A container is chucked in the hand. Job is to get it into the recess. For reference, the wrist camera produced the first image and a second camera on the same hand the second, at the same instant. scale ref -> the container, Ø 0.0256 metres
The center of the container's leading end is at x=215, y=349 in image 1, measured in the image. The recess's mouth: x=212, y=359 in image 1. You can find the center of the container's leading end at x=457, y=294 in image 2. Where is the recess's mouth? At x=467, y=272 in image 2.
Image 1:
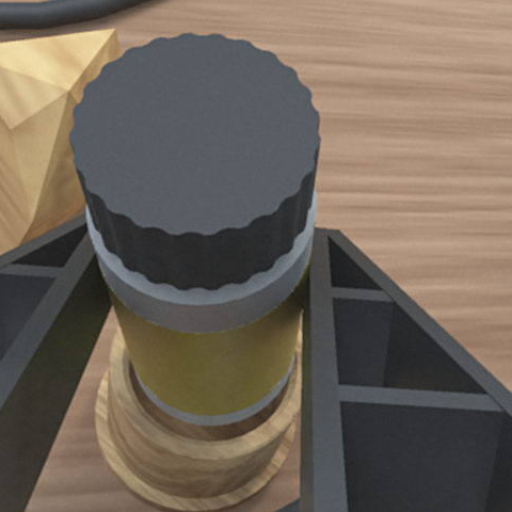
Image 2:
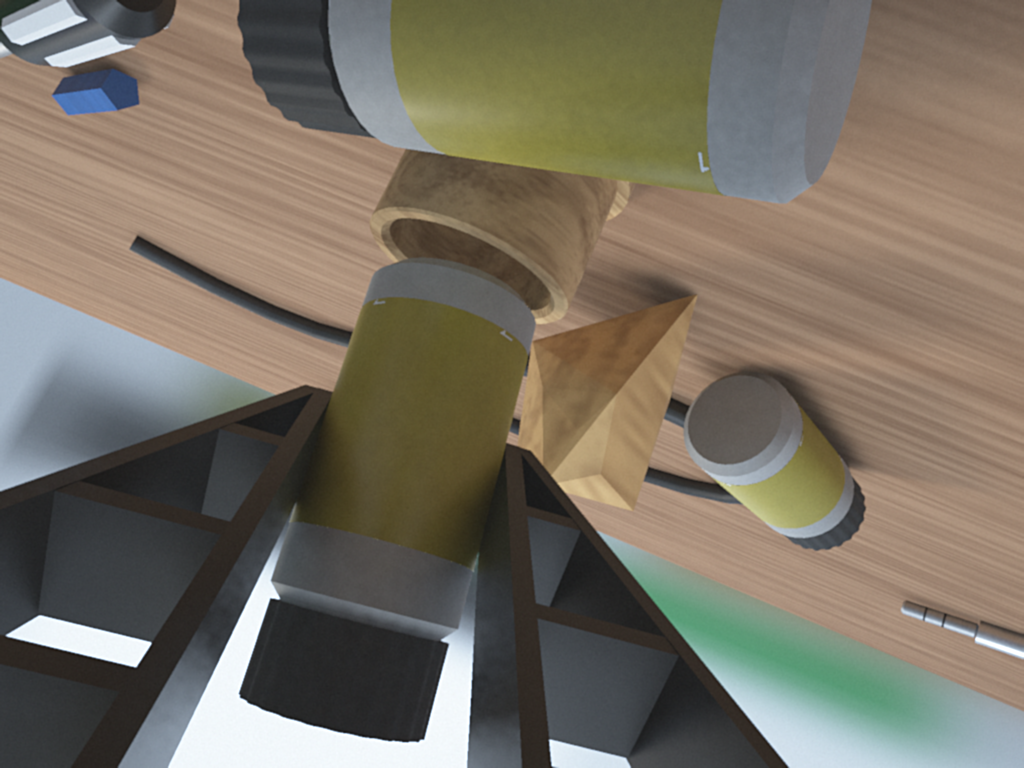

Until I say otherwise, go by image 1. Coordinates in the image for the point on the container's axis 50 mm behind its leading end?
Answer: x=202, y=184
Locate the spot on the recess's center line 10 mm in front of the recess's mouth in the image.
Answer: x=219, y=331
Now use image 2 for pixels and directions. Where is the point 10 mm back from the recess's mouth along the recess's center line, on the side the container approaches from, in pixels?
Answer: x=440, y=329
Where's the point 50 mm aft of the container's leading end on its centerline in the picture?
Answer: x=358, y=629
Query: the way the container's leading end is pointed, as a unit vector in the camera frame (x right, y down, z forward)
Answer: [0.24, -0.92, 0.30]
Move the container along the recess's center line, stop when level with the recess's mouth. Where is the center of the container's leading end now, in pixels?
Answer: x=467, y=272
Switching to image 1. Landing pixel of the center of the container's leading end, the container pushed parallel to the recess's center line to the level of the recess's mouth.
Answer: x=212, y=359
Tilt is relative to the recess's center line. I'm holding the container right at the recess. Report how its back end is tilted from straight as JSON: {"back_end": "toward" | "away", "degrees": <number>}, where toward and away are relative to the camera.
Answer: {"back_end": "toward", "degrees": 6}
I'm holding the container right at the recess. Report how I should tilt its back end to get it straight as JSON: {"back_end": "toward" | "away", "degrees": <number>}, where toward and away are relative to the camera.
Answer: {"back_end": "away", "degrees": 6}
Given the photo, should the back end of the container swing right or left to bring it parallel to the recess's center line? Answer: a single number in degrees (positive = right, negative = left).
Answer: 7
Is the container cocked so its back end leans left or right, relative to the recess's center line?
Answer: Left
